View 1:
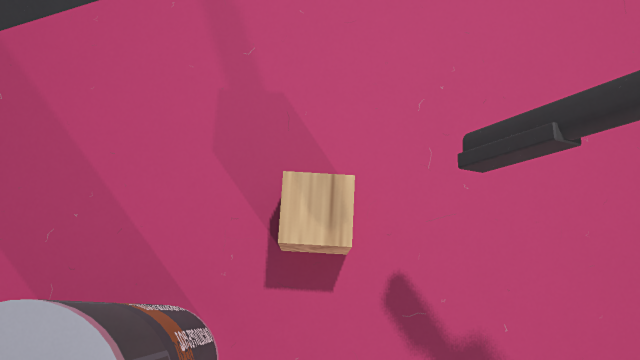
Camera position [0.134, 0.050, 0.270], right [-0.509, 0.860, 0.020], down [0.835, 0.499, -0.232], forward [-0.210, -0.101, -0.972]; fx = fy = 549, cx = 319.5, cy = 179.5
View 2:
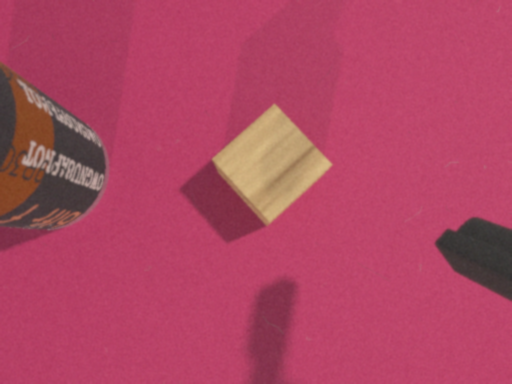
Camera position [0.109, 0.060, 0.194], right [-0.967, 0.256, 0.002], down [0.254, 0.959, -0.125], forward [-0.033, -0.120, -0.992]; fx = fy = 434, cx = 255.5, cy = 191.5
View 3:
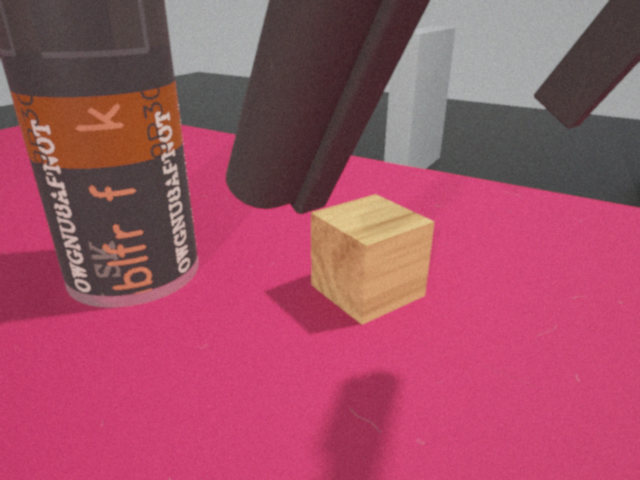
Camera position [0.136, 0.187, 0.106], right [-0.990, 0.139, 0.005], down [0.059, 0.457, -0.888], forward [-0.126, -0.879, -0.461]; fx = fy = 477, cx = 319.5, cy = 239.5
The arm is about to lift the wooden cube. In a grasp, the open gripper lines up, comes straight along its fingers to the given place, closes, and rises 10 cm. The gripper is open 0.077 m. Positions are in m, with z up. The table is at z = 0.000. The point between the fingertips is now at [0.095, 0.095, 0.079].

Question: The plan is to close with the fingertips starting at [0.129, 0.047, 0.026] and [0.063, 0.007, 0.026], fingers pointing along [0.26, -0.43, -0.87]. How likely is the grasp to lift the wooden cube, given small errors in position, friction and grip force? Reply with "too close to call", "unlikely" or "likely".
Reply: likely
